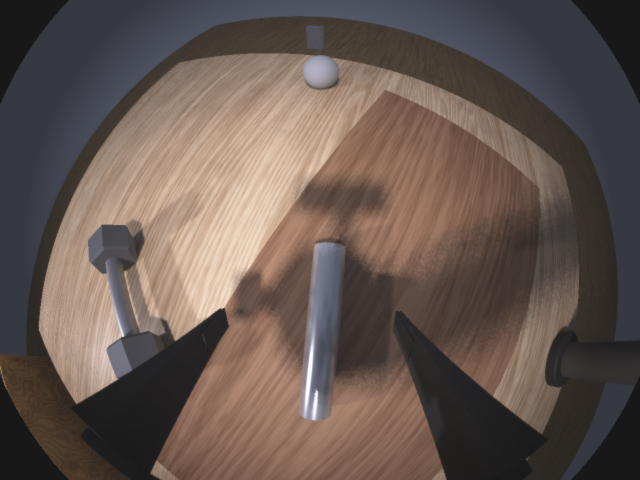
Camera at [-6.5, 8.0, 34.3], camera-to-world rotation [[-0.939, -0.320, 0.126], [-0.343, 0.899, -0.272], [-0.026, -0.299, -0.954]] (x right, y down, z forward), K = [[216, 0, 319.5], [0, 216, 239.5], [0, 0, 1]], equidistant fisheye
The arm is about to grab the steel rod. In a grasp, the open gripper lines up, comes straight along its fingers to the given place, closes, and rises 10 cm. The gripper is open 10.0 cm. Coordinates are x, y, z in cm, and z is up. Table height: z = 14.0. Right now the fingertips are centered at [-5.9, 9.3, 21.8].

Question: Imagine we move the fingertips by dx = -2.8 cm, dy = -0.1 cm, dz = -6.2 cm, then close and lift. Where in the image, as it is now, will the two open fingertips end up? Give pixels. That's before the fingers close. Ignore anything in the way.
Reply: [287, 326] and [401, 323]

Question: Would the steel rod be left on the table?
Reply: No.

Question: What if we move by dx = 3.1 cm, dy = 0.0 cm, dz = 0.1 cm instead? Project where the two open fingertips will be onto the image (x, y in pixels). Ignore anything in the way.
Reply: [189, 296] and [345, 305]

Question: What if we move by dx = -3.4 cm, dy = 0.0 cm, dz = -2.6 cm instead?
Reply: [285, 335] and [424, 329]

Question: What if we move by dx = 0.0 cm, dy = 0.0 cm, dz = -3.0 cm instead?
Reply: [244, 316] and [381, 318]

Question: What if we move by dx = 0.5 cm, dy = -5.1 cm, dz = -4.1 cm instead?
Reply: [267, 255] and [390, 255]
